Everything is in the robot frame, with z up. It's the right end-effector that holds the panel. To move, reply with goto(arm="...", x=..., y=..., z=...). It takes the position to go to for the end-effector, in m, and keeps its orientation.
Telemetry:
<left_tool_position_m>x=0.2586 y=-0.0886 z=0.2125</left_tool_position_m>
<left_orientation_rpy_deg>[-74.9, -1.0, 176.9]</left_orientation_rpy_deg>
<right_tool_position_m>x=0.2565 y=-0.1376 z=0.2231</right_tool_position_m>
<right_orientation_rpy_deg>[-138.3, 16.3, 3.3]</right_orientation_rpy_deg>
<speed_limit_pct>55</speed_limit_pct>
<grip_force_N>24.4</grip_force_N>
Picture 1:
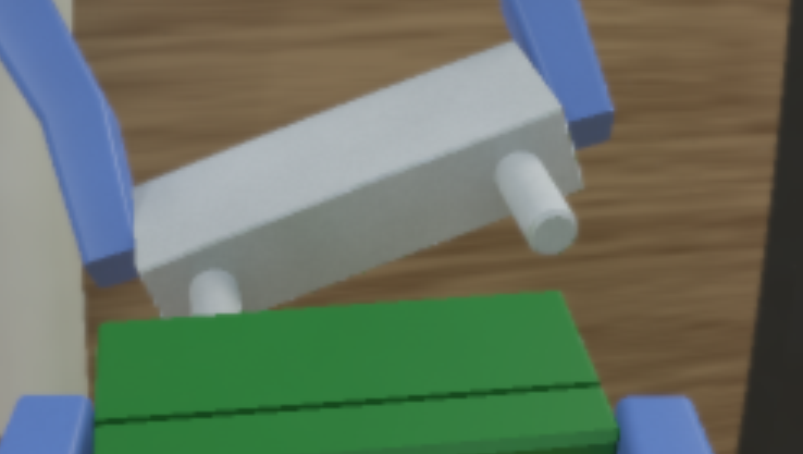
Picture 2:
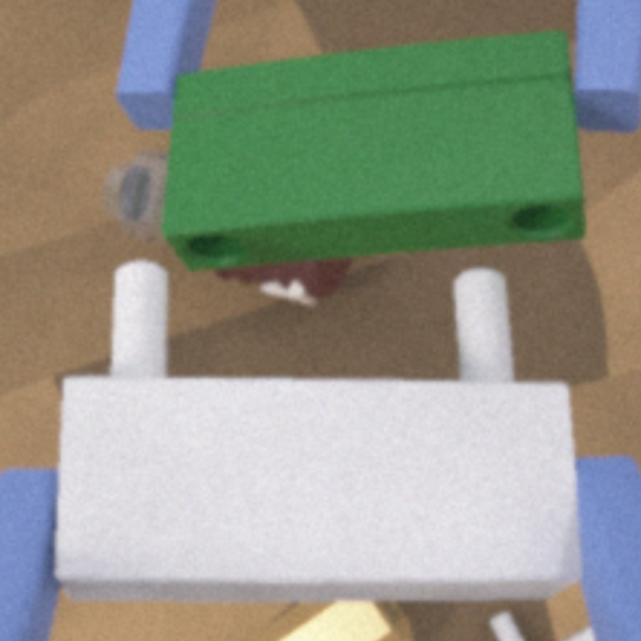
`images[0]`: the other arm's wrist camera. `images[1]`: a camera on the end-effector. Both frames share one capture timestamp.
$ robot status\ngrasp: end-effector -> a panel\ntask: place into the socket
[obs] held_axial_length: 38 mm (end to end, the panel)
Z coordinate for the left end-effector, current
0.2125 m
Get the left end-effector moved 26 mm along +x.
goto(arm="left", x=0.2846, y=-0.0886, z=0.2125)
